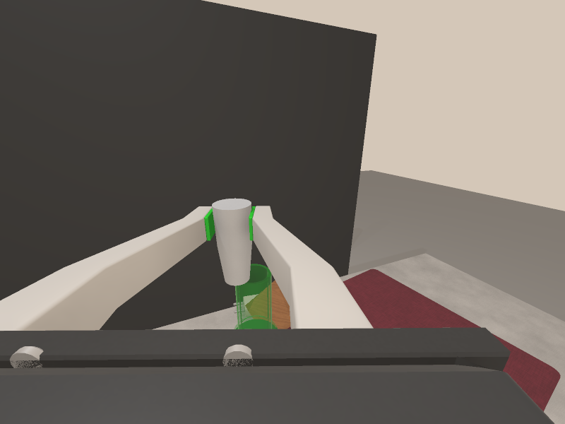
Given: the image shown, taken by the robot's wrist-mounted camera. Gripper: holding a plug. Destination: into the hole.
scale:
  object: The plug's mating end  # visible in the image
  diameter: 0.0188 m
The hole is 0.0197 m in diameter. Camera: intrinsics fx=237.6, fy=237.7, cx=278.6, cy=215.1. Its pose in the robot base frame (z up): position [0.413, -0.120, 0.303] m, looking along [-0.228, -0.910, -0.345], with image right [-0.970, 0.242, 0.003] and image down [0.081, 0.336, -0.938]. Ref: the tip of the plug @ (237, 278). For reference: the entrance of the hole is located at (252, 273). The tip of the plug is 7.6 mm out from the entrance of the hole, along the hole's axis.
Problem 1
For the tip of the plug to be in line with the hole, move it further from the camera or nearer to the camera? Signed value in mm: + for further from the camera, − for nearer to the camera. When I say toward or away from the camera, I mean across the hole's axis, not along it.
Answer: 14.6

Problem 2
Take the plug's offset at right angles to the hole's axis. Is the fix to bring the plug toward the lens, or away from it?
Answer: Away from the lens, 14.6 mm.

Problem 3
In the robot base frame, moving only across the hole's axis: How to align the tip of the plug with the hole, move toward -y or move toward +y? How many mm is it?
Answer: -y, 13.8 mm

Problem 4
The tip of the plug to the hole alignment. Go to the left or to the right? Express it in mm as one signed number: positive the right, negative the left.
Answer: 9.6

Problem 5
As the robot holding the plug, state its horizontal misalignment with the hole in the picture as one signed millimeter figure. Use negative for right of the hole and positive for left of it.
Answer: +9.6 mm

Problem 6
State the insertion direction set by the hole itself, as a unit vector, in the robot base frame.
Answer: [0.00, 0.00, -1.00]

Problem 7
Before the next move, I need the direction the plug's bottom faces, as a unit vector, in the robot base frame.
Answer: [0.00, 0.00, -1.00]

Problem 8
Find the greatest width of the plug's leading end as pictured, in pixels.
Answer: 25 px

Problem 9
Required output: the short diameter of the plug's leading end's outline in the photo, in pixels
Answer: 14 px

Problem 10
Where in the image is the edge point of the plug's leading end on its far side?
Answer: (237, 271)

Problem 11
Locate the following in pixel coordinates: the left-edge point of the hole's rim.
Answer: (237, 274)

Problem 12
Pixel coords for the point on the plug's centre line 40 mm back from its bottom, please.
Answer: (232, 213)

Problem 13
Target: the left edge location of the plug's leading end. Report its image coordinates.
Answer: (224, 279)

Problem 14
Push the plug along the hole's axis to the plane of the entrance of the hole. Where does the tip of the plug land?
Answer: (238, 288)
